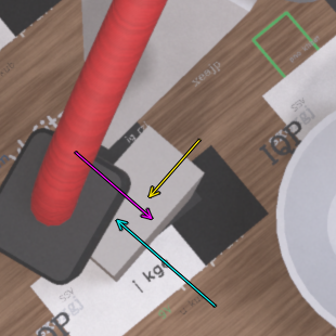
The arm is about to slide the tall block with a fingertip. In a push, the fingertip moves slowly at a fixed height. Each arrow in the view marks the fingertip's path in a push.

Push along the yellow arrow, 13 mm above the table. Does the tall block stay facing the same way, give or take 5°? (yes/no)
yes
